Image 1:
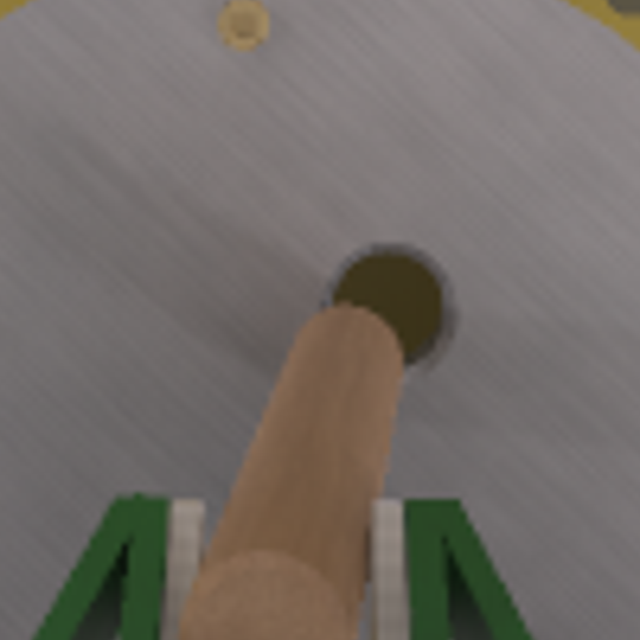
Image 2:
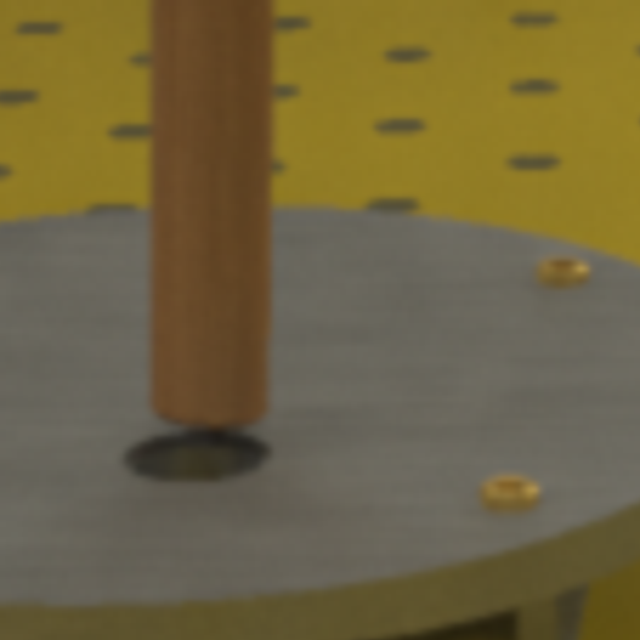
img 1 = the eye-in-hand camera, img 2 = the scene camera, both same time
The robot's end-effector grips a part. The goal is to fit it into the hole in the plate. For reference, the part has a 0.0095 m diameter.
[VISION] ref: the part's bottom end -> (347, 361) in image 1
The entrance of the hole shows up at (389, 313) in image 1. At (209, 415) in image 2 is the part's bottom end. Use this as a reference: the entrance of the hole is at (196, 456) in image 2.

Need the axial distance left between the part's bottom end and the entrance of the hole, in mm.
1.6
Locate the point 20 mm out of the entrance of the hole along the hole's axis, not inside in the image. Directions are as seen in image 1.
(403, 379)
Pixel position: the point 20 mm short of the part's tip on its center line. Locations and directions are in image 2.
(211, 162)
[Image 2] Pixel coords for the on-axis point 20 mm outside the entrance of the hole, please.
(176, 207)
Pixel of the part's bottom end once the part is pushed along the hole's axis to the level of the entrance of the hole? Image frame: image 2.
(210, 434)
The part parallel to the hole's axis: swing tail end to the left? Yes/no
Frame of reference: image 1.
No
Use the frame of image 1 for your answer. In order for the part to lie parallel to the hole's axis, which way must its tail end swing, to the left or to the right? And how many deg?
7 degrees right
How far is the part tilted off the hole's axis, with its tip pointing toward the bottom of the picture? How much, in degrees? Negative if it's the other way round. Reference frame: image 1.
-1
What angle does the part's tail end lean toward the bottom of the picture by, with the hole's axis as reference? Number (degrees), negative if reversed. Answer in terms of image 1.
1
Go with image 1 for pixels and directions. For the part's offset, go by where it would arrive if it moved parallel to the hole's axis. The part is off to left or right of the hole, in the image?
Left
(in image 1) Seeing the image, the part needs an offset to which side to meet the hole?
The right
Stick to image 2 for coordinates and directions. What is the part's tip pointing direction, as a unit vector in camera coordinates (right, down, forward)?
[-0.07, 0.89, 0.45]
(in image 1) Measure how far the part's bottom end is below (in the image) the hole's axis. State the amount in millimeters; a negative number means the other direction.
3.5
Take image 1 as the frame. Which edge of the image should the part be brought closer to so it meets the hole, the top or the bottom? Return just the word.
top
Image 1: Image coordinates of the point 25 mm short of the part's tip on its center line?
(317, 465)
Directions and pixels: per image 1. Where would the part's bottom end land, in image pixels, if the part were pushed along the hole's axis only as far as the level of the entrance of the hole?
(346, 356)
